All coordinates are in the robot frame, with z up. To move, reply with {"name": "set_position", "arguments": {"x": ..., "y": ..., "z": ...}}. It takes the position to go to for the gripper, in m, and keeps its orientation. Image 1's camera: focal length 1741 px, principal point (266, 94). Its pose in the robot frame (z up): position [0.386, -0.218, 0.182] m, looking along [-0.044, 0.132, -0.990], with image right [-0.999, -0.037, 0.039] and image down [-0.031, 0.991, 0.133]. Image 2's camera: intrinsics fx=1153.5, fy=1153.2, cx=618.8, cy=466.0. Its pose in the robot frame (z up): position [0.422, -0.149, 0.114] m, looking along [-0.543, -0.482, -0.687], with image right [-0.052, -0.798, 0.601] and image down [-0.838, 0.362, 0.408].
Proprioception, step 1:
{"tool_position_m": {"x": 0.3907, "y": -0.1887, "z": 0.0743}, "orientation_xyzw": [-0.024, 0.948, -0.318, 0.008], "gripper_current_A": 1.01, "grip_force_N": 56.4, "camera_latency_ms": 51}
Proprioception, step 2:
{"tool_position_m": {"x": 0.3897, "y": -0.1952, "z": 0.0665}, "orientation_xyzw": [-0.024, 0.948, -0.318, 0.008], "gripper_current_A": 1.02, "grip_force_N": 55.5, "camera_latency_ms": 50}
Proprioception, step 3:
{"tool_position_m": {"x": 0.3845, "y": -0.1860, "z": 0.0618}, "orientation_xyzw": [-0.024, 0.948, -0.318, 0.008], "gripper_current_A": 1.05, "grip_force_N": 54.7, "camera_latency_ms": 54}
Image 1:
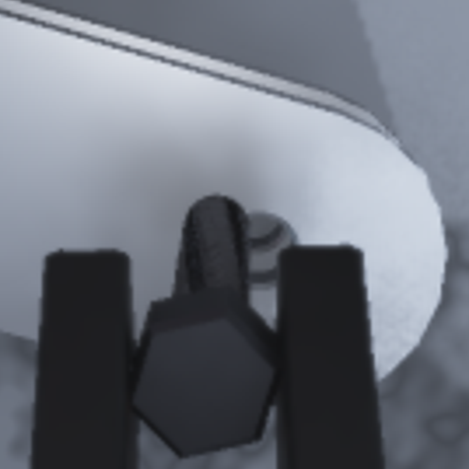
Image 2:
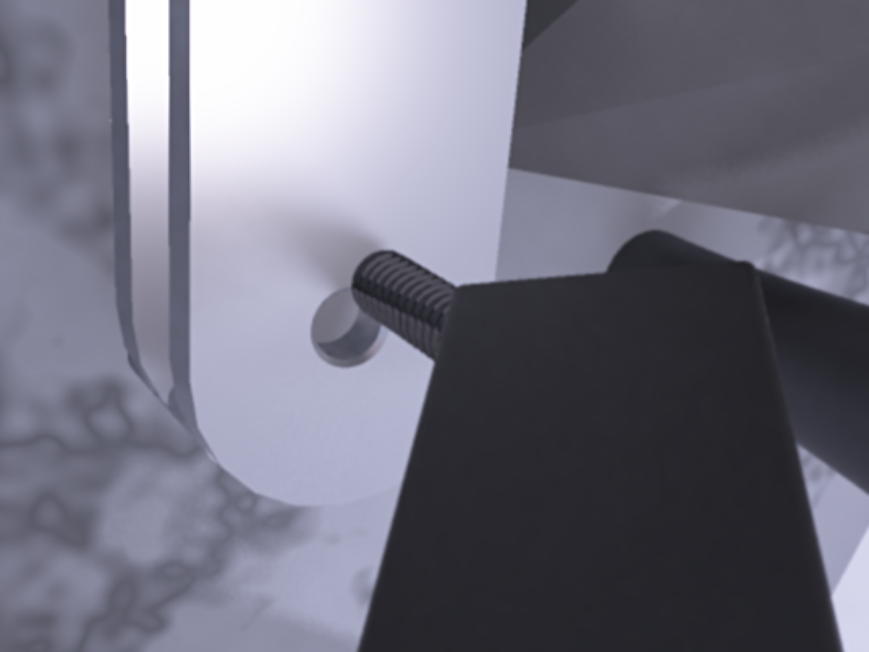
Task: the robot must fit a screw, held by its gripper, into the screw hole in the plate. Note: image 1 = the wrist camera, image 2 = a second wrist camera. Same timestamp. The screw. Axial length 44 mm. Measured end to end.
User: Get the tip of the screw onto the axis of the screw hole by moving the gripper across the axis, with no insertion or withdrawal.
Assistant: {"name": "set_position", "arguments": {"x": 0.3805, "y": -0.1833, "z": 0.0618}}

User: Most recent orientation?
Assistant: [-0.024, 0.948, -0.318, 0.008]

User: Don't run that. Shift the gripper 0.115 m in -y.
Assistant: {"name": "set_position", "arguments": {"x": 0.3845, "y": -0.3010, "z": 0.0618}}

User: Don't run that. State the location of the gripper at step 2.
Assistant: {"x": 0.3897, "y": -0.1952, "z": 0.0665}
